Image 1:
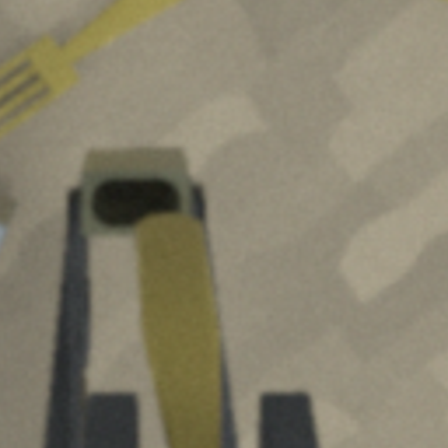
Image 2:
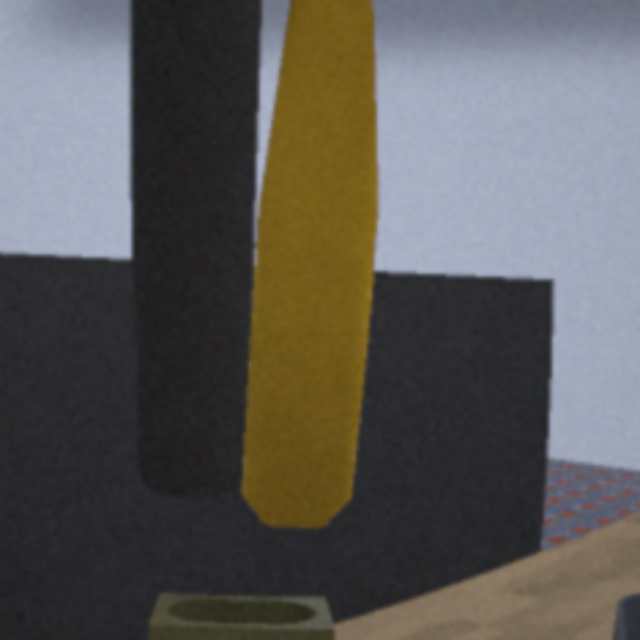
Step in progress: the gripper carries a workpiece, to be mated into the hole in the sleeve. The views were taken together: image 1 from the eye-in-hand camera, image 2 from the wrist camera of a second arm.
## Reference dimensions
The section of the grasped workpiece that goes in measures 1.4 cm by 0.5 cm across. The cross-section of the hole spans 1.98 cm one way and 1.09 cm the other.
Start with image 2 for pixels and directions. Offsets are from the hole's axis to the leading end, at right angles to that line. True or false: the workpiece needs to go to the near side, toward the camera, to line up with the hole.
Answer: False
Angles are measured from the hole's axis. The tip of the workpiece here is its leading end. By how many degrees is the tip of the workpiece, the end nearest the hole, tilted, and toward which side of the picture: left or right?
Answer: 2° to the left
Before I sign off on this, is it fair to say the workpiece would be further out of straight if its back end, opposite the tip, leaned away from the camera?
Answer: No
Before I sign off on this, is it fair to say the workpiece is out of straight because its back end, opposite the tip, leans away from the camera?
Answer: No
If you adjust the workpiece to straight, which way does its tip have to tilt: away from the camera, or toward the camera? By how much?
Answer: Toward the camera, 19 degrees
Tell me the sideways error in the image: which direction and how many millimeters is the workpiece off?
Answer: Right, 6 mm
